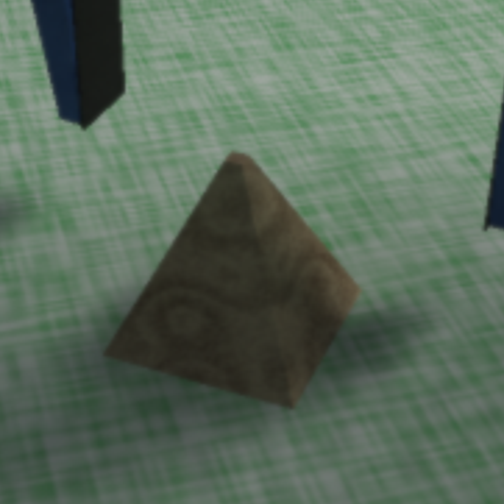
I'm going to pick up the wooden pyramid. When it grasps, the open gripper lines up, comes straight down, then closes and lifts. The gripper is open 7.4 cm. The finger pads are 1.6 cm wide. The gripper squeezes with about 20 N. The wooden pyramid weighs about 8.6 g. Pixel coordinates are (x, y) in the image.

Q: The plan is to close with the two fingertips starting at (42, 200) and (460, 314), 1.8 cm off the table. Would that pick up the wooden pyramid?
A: Yes
